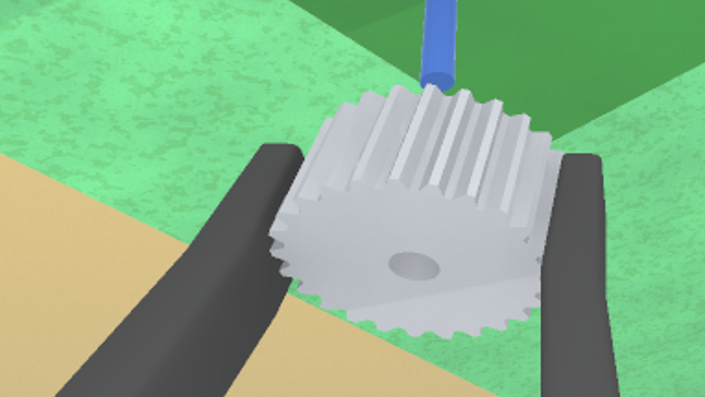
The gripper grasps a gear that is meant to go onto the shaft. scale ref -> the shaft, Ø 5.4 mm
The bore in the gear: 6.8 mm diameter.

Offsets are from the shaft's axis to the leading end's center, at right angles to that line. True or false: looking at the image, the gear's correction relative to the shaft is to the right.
False
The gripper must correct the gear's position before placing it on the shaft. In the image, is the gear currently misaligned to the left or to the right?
To the right
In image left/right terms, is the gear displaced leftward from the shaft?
No
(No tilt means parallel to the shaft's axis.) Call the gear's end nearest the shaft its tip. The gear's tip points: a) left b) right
b
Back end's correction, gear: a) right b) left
a
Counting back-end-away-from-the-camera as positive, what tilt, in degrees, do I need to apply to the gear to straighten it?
4 degrees
